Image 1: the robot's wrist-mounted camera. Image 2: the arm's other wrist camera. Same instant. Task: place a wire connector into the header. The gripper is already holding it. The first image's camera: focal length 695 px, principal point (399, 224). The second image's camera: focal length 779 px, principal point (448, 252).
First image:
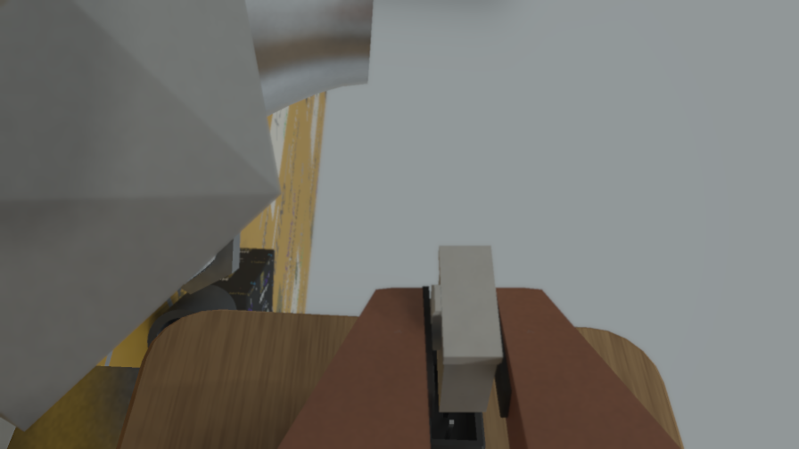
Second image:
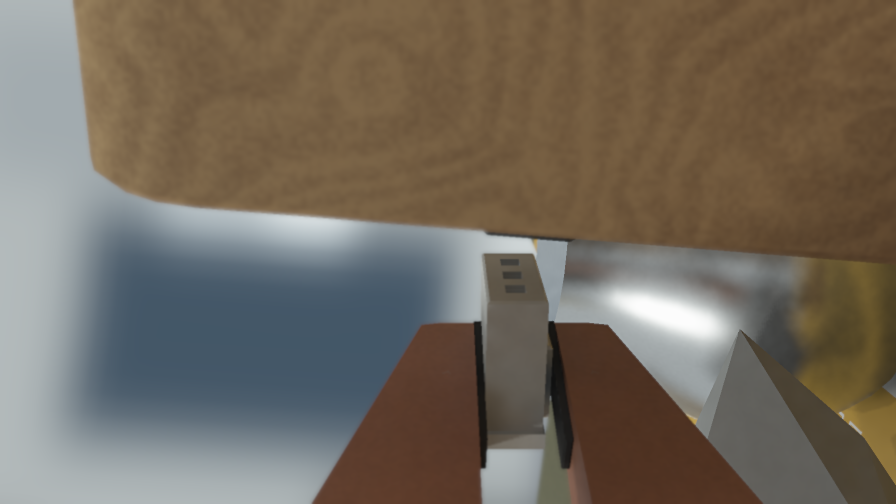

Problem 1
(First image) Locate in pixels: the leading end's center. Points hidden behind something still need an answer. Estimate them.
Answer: (459, 363)
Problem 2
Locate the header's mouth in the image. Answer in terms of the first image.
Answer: (451, 393)
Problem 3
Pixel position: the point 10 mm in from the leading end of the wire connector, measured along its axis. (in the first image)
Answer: (464, 329)
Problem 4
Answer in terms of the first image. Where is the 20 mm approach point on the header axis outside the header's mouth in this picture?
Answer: (471, 318)
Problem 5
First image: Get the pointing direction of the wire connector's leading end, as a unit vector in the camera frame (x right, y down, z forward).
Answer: [0.00, 0.63, 0.78]
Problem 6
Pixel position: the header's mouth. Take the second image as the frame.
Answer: (521, 206)
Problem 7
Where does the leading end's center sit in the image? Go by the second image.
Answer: (512, 275)
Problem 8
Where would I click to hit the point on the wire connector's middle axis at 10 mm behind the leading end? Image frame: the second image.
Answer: (510, 351)
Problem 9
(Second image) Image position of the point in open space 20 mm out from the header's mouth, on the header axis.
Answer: (501, 356)
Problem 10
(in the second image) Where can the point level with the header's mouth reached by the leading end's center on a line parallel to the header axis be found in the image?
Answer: (521, 206)
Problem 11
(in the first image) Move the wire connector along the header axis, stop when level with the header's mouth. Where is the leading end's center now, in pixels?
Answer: (451, 393)
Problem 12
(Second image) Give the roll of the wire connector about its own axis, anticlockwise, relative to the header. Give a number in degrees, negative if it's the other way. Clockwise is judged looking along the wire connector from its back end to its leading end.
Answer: 0
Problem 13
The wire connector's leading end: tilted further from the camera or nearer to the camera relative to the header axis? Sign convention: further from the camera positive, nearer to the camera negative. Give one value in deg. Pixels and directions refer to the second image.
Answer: 4
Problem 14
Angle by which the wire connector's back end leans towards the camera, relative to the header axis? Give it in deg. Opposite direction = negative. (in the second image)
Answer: 4
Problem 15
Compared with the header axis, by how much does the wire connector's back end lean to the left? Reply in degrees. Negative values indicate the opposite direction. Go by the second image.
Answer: -6
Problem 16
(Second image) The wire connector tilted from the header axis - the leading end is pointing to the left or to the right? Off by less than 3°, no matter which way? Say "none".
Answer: left
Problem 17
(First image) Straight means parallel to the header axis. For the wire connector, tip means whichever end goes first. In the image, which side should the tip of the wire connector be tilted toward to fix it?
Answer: Left
